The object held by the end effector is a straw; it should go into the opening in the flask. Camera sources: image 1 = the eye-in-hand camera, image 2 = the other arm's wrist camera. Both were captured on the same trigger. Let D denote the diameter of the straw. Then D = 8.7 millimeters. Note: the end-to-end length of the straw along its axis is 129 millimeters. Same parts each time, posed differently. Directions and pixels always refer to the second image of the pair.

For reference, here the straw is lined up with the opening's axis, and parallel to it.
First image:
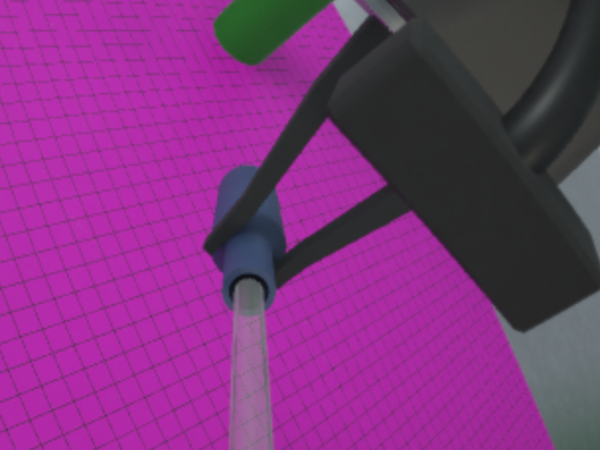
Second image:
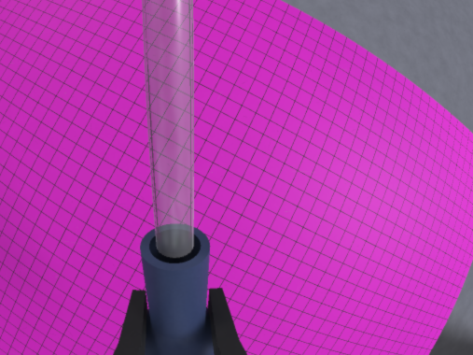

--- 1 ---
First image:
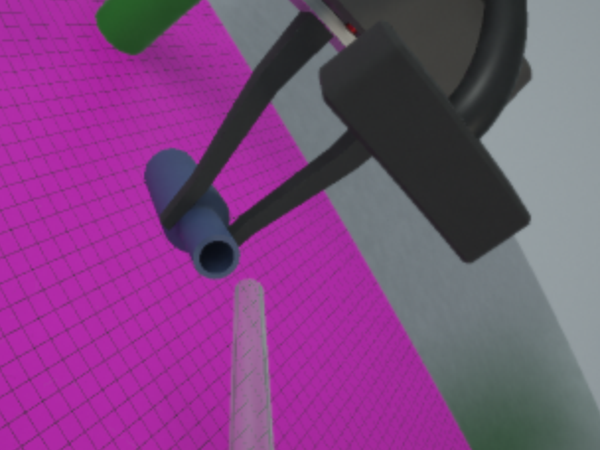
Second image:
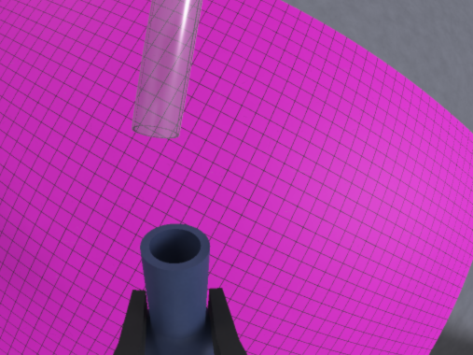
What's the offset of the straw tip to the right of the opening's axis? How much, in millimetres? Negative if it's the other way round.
-3
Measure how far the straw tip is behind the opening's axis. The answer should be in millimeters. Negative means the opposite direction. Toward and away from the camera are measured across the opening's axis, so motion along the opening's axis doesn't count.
-2
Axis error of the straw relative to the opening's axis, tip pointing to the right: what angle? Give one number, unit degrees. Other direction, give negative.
-11
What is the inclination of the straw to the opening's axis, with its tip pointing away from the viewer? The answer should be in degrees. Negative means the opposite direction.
-8

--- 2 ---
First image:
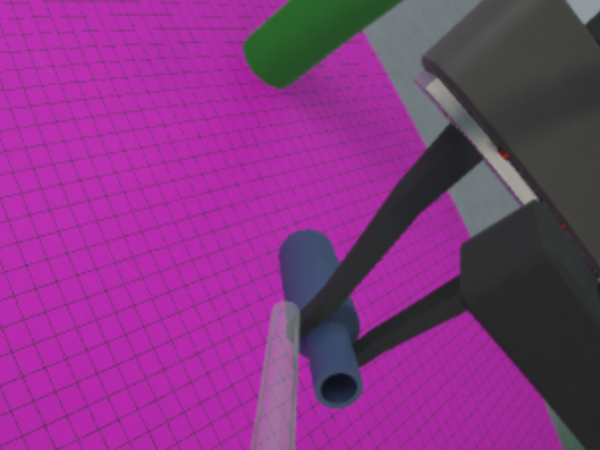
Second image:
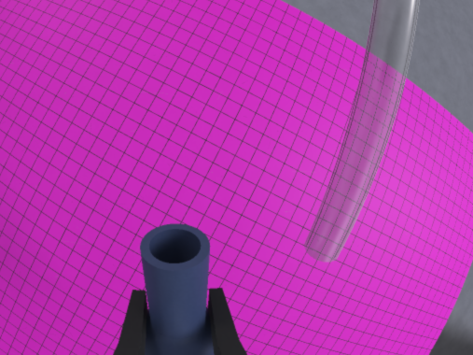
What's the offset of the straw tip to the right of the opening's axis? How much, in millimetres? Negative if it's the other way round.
34
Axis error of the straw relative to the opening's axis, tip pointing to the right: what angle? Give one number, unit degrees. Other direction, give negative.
-7
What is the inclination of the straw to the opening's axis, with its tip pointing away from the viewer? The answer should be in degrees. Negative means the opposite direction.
-2

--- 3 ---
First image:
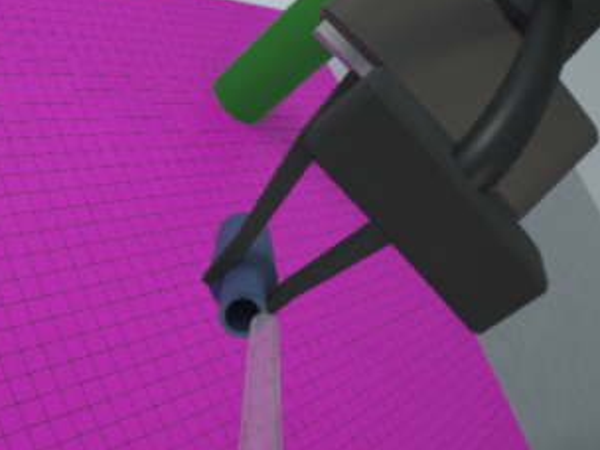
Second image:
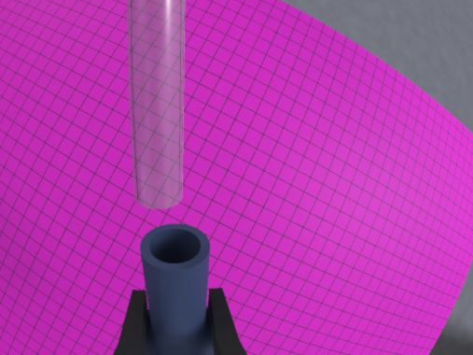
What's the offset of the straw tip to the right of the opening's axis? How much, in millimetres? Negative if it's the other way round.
-3
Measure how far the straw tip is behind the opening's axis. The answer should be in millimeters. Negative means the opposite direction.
-7
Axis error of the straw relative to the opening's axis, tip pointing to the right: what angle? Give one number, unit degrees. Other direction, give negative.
-2
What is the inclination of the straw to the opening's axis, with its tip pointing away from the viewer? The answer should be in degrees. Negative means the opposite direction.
-1

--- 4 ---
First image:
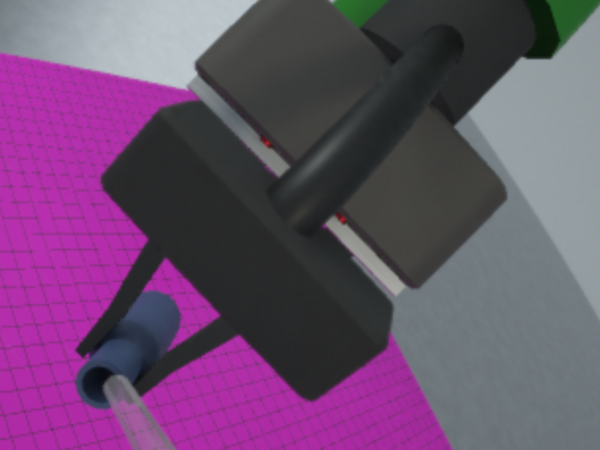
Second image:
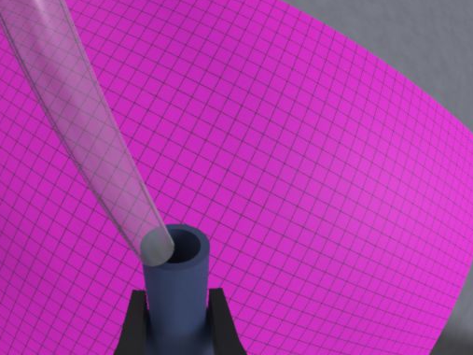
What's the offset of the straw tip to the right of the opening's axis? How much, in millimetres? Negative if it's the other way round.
-5
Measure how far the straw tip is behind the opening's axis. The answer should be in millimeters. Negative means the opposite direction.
-4
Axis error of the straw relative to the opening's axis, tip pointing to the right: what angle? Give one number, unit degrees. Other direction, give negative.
14
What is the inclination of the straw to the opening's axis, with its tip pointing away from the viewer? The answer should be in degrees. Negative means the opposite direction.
14
